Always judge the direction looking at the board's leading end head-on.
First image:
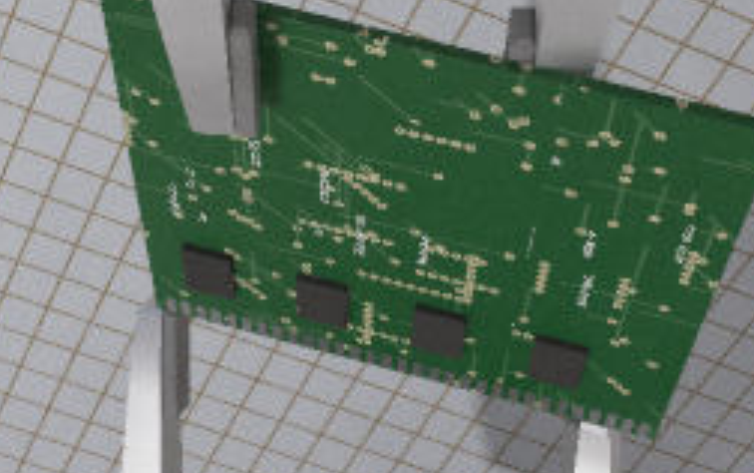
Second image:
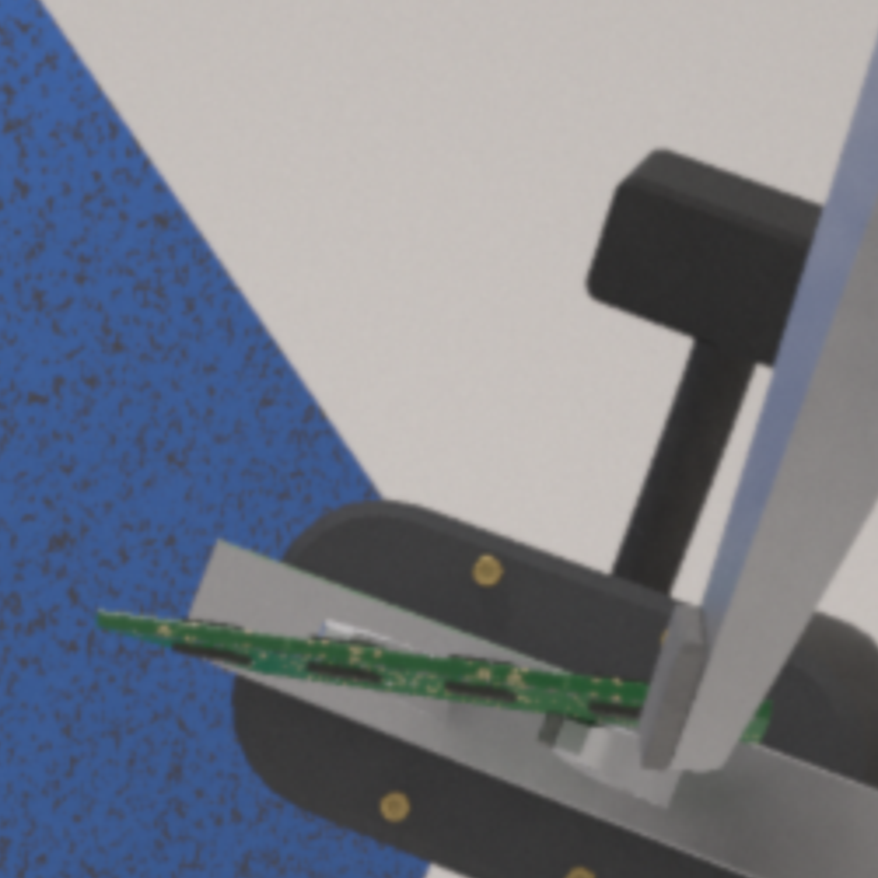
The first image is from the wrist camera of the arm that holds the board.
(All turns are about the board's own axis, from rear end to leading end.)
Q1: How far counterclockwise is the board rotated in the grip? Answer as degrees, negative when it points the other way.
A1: 13
